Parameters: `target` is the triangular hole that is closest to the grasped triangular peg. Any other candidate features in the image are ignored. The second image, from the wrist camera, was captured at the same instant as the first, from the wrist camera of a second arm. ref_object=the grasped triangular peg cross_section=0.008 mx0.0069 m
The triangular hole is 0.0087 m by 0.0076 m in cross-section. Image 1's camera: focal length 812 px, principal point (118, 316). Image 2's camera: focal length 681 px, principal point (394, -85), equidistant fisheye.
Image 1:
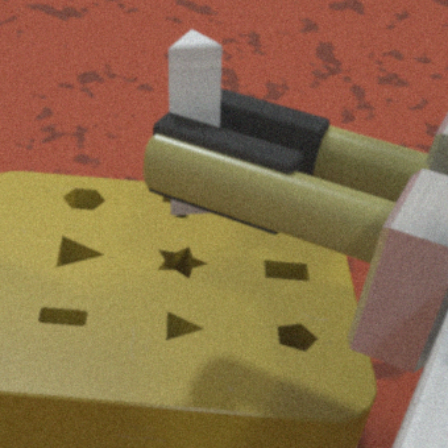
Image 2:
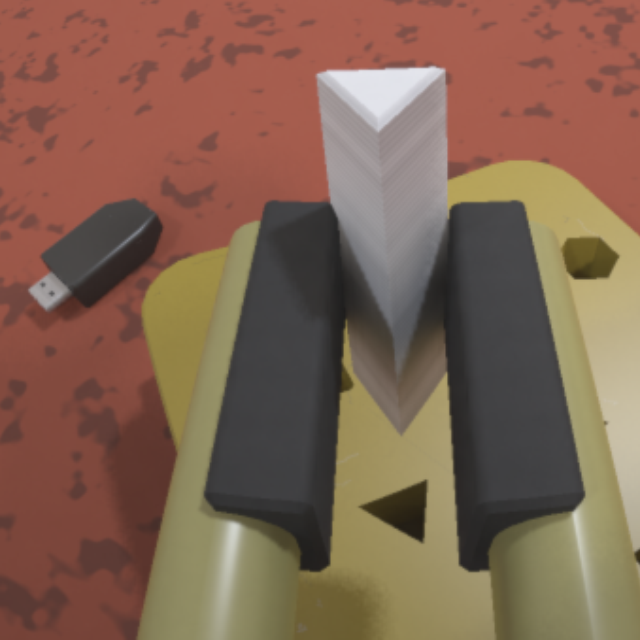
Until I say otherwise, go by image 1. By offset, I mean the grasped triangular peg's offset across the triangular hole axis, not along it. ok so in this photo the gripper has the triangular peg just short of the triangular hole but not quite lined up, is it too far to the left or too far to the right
too far to the left
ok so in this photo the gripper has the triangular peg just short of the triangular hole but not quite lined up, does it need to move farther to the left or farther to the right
farther to the right
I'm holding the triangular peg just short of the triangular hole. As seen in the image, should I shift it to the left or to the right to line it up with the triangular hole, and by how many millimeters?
To the right, 0.6 mm
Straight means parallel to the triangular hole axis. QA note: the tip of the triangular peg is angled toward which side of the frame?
Right
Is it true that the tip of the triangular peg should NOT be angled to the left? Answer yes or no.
no
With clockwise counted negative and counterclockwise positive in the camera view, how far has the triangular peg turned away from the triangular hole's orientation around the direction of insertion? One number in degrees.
-25.6°
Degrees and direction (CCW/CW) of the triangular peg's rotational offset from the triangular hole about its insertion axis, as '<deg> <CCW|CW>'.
25.6 CW
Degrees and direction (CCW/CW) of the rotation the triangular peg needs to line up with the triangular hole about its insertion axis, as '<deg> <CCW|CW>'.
25.6 CCW
